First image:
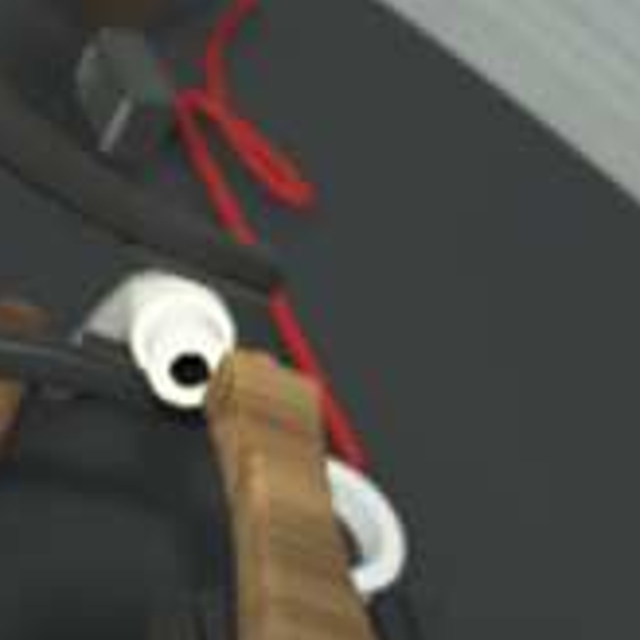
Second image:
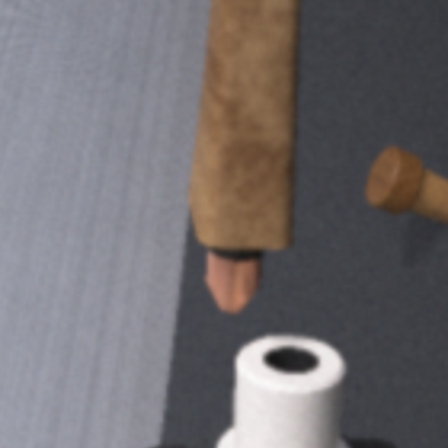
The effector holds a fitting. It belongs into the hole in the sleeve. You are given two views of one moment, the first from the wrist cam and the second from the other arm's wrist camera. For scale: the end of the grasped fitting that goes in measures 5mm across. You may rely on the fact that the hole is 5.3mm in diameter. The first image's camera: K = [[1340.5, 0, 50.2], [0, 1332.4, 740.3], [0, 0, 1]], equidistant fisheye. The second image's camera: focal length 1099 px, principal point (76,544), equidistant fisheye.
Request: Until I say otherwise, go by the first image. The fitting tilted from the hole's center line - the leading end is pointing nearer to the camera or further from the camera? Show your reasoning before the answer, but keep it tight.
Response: Leading end at (254,363)
50 mm back along its center line: (299,597)
If it were straight, that would be at (322,579)
The difference has a component of 13.3 px further from the camera
At about 9.52 px/mm, that's 13.3 / 9.52 = 1.4 mm
Its tail end leans asin(1.4 / 50) = 2° that way, so its leading end points nearer to the camera
Answer: nearer
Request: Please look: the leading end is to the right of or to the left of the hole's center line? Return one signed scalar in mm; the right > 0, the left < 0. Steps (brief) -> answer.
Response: Leading end at (254,363), hole at (189,370)
Gap along the axis ≈ 2.4 mm
Pushed straight in, it lands at (252,355)
Its miss has a component of 64.1 px to the right
Scale that way ≈ 8.24 px/mm
Offset = 64.1 / 8.24 = 7.8 mm
Answer: 7.8
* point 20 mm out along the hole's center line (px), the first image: (204,439)
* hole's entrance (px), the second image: (291,360)
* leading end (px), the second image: (231,306)
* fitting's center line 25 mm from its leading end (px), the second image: (252,45)
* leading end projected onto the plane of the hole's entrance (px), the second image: (231,329)
